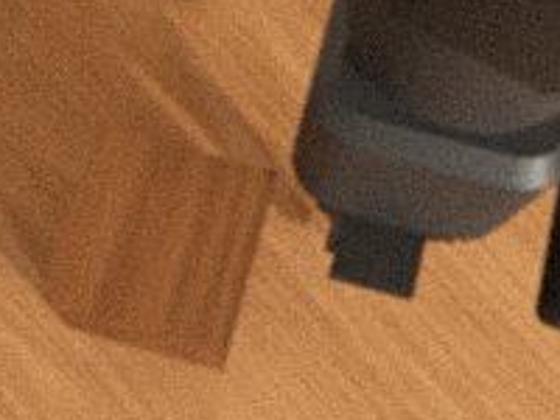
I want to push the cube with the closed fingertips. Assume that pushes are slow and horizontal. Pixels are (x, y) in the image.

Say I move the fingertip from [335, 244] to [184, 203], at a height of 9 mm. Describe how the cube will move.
It slides, and turns counterclockwise by about 30° (seen from above).
